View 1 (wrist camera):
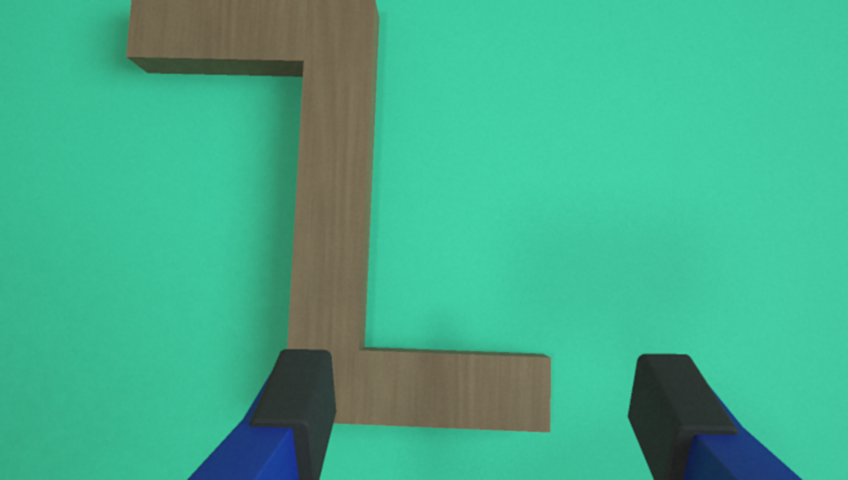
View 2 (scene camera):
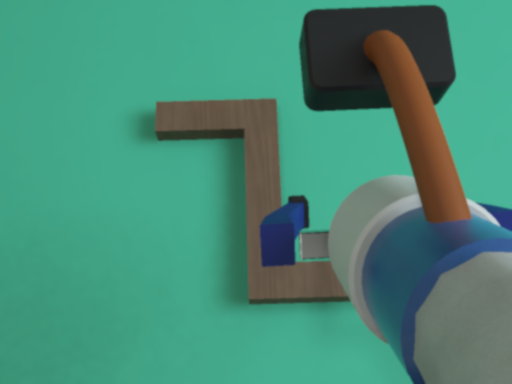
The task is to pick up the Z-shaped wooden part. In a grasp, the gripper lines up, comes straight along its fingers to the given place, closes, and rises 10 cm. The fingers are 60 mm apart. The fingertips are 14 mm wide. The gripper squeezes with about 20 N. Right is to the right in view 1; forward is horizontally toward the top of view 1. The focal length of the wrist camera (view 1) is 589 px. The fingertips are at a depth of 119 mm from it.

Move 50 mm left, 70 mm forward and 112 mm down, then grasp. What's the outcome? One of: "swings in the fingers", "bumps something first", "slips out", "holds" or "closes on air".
holds

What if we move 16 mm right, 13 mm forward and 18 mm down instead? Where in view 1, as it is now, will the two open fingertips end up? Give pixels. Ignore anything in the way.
(417, 317) and (674, 319)

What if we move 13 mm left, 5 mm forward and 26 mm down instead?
(302, 348) and (544, 351)
